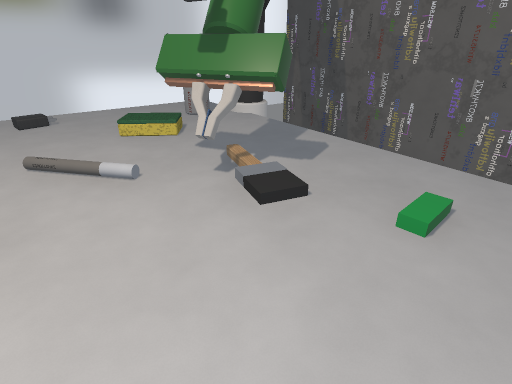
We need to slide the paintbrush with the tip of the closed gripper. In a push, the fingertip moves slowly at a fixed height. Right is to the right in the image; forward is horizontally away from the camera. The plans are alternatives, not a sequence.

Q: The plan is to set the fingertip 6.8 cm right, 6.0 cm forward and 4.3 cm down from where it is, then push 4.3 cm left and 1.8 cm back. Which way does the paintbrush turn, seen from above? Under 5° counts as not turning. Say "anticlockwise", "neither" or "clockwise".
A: anticlockwise

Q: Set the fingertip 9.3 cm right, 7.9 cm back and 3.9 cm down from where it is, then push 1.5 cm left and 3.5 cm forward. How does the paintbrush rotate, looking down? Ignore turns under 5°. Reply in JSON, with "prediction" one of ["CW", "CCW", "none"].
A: {"prediction": "none"}

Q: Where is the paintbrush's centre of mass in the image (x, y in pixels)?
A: [258, 171]

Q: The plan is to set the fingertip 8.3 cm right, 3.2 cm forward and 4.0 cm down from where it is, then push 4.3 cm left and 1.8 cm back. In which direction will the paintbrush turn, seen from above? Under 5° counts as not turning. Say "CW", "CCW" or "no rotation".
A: CCW

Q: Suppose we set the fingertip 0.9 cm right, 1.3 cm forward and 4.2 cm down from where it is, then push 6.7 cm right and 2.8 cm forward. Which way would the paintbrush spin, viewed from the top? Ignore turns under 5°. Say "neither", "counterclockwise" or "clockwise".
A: clockwise

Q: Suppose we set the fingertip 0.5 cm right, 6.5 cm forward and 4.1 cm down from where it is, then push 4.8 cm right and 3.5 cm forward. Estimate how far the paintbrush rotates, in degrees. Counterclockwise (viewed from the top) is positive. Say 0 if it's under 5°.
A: -26

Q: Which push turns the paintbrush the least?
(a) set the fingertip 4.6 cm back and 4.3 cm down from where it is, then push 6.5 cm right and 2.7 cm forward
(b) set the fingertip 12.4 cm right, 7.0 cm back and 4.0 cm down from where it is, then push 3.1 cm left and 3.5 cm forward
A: (b)

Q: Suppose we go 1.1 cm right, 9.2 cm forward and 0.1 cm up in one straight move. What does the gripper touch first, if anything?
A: Nothing

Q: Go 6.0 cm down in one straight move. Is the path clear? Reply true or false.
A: false
